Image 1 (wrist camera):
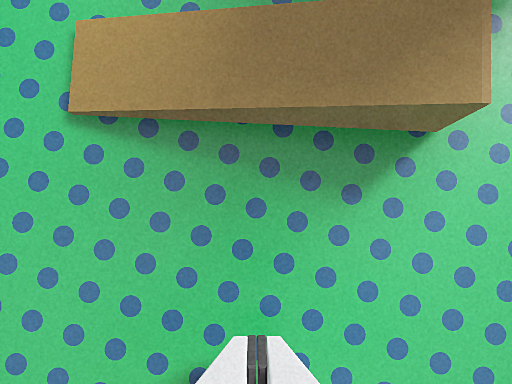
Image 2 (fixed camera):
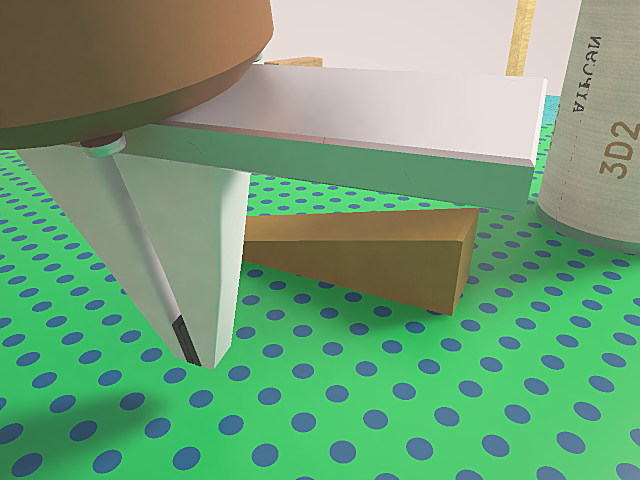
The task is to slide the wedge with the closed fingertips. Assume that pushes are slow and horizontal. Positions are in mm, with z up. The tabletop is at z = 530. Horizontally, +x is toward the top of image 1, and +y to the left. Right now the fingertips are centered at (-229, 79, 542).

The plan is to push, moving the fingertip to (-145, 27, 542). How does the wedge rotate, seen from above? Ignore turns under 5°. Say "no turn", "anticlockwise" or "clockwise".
anticlockwise

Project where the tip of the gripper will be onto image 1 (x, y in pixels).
(453, 19)

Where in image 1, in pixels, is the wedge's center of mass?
(308, 67)
